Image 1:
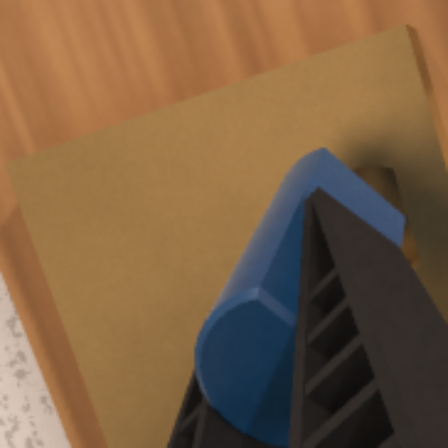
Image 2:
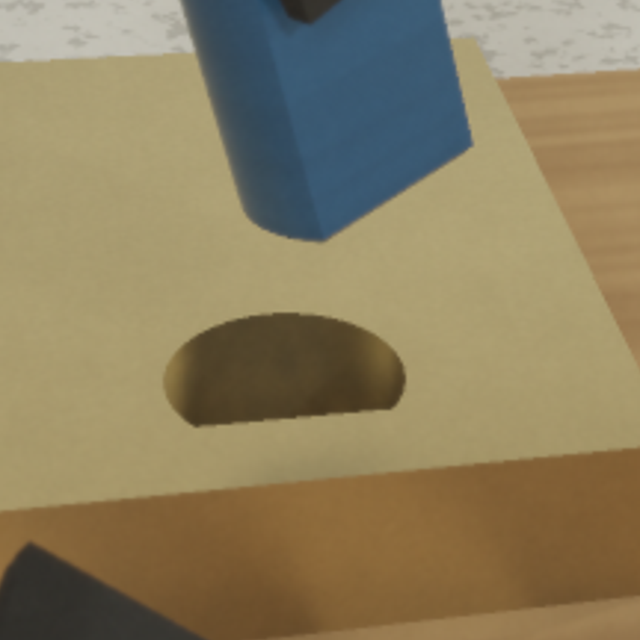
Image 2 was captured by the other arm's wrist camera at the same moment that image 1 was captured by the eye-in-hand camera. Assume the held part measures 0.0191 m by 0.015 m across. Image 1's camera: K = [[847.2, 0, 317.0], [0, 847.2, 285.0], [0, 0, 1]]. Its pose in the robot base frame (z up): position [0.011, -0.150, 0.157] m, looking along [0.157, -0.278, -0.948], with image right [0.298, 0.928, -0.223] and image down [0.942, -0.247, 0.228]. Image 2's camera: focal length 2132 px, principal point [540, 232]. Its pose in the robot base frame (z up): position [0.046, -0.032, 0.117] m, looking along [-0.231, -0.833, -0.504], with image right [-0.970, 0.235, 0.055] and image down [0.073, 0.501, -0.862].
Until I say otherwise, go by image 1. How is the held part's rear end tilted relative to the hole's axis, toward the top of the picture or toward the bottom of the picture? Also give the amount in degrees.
13 degrees down
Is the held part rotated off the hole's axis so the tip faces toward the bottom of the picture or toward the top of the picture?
Up
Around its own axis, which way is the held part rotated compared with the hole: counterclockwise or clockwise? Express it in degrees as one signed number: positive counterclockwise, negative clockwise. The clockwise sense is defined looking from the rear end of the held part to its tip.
30
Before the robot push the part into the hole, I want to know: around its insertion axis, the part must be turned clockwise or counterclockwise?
Clockwise
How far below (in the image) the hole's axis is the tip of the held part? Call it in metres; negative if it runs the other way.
-0.0057
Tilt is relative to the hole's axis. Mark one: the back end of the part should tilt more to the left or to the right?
left
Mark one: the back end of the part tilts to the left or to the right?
right
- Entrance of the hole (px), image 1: [373, 224]
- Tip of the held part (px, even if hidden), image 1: [341, 206]
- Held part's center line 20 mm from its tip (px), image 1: [323, 262]
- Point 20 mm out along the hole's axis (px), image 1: [352, 246]
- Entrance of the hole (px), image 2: [285, 377]
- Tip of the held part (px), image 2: [359, 180]
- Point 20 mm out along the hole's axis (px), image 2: [284, 168]
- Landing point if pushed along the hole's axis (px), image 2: [356, 370]
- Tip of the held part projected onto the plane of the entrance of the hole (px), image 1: [363, 191]
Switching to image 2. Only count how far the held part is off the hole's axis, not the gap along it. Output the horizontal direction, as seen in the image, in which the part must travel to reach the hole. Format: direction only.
left
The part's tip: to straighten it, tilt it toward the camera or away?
Toward, by 2°.
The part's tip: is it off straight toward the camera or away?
Away, by 2°.
